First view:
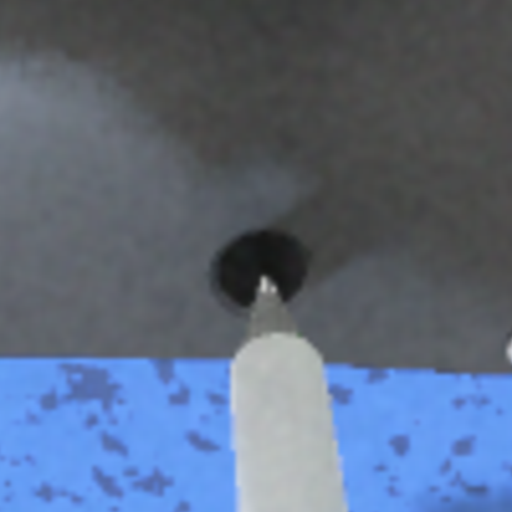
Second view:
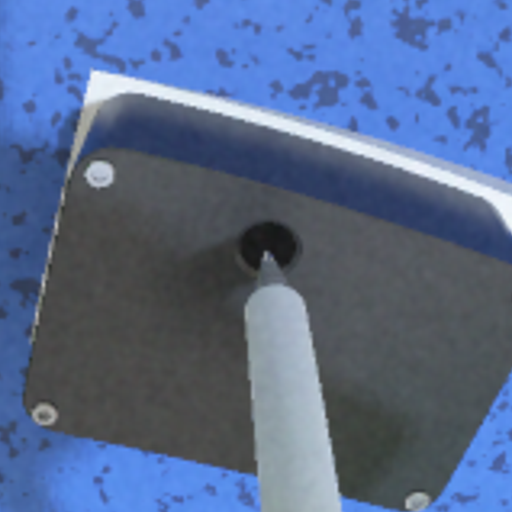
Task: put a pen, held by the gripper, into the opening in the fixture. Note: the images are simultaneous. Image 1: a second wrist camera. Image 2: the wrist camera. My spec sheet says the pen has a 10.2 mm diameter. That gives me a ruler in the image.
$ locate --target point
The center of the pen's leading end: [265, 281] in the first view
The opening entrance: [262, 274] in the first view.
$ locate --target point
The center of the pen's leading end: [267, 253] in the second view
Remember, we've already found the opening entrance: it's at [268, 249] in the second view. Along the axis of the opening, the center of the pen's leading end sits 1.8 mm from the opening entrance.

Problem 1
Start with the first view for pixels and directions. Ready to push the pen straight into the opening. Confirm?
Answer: Yes. It's lined up and straight, so push it straight in.

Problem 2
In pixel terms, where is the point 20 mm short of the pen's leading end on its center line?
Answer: [275, 360]

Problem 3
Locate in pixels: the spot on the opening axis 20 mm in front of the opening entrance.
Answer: [276, 353]

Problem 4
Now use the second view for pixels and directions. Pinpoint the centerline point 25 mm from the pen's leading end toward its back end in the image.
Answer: [275, 316]

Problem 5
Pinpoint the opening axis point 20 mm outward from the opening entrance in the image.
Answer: [272, 297]

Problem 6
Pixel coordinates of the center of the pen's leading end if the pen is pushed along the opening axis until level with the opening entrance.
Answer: [266, 249]

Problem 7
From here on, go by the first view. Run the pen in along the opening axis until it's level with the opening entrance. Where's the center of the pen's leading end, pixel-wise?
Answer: [264, 274]
